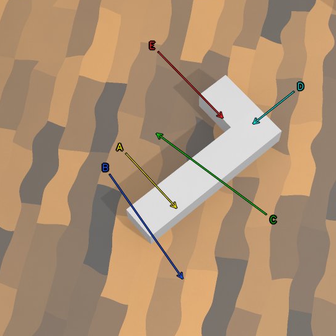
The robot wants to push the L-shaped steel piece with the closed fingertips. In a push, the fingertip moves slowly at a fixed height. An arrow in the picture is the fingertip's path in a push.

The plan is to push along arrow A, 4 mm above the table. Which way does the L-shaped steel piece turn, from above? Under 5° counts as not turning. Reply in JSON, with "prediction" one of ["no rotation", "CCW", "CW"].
{"prediction": "CCW"}
